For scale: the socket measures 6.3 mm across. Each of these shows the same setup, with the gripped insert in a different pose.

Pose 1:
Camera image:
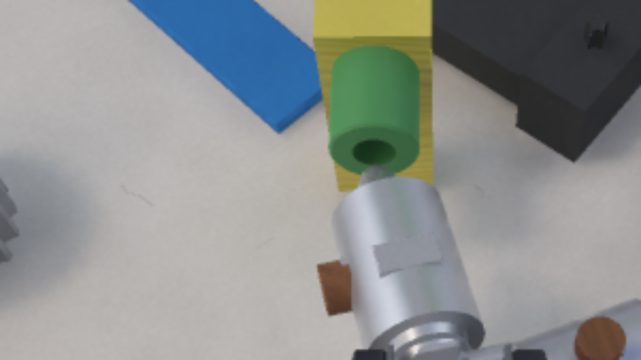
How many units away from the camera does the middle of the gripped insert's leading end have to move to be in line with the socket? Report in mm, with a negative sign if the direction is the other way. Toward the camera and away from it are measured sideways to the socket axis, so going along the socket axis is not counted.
0.1

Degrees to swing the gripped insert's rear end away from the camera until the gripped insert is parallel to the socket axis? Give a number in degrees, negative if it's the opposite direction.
8.1
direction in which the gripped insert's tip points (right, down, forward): [-0.24, -0.85, 0.47]

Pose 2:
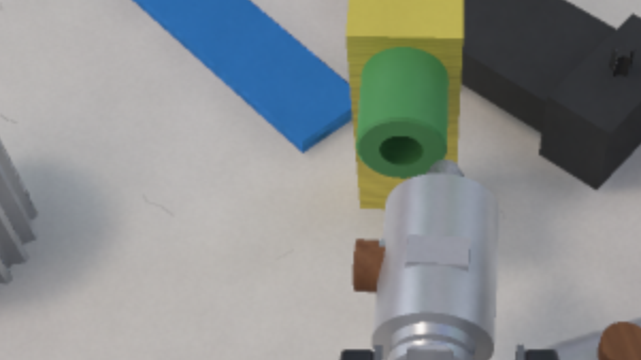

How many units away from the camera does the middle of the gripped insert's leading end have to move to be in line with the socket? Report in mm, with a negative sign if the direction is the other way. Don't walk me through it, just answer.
-0.3

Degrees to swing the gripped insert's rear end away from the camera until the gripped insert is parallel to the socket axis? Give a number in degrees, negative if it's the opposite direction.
0.9
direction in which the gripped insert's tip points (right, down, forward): [0.07, -0.87, 0.48]

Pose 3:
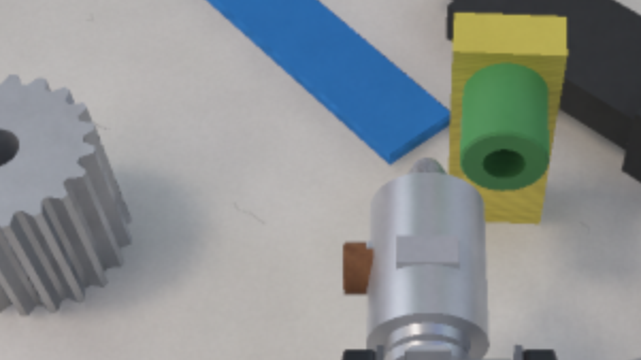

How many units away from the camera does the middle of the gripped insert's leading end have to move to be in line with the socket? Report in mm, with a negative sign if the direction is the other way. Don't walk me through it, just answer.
3.6

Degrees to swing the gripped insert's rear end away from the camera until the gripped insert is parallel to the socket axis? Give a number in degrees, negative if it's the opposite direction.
-0.4
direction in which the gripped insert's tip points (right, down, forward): [0.00, -0.88, 0.47]

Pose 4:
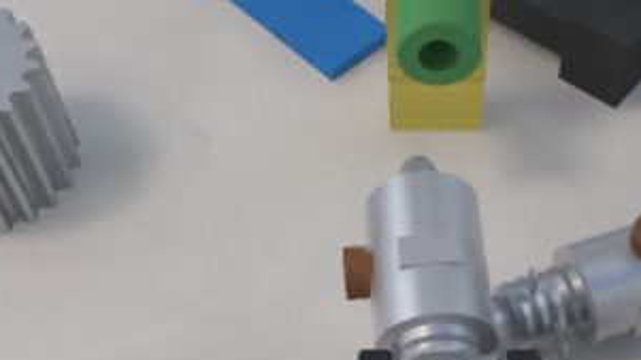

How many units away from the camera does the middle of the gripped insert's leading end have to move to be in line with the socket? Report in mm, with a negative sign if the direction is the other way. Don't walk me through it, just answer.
0.1

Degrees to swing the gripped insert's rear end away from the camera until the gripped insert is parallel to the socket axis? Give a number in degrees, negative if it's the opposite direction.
-1.2
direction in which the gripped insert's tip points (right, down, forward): [-0.09, -0.89, 0.46]

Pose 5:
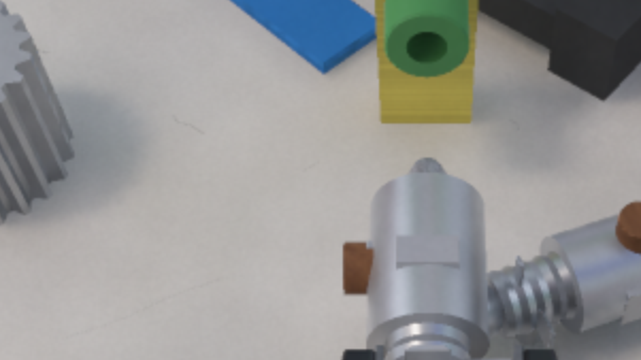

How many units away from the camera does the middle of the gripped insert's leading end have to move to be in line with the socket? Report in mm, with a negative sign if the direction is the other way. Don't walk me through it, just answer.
0.0

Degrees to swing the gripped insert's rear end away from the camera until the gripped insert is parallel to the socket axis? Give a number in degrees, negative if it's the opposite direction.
0.0
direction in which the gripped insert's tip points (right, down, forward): [0.00, -0.88, 0.47]

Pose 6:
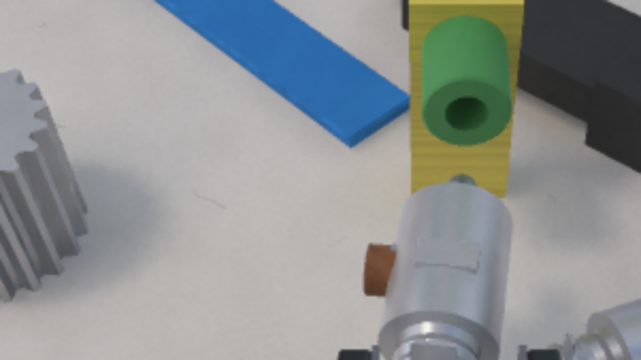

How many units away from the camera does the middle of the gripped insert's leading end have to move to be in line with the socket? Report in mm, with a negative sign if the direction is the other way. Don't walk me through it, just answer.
-5.7

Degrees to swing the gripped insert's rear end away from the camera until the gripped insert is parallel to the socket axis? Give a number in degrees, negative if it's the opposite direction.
0.5
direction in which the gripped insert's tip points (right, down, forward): [0.13, -0.83, 0.55]

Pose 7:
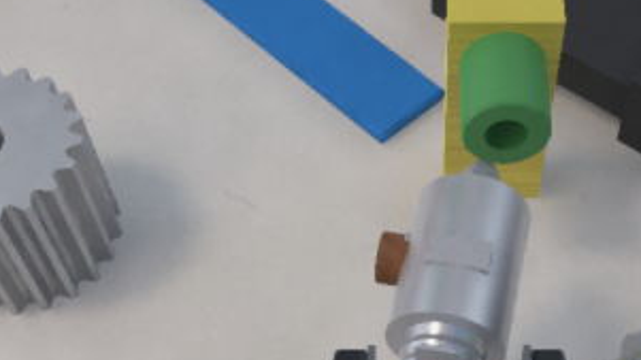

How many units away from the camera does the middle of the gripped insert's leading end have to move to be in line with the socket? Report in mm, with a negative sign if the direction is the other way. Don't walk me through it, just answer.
-0.3
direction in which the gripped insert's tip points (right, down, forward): [0.19, -0.87, 0.46]

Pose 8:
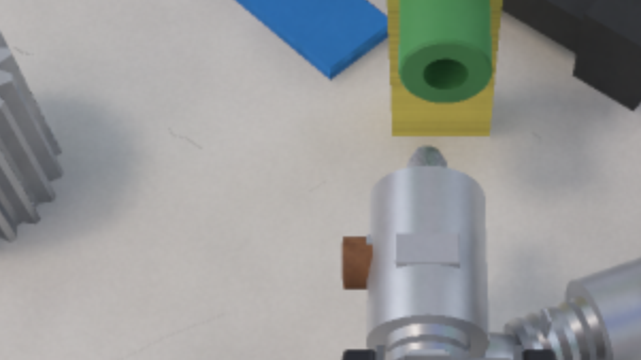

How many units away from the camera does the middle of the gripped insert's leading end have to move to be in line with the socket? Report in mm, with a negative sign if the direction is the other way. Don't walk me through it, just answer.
-5.2

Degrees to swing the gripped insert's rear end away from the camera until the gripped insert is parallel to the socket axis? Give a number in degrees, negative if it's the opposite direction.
0.0
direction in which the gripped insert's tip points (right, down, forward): [0.00, -0.91, 0.41]
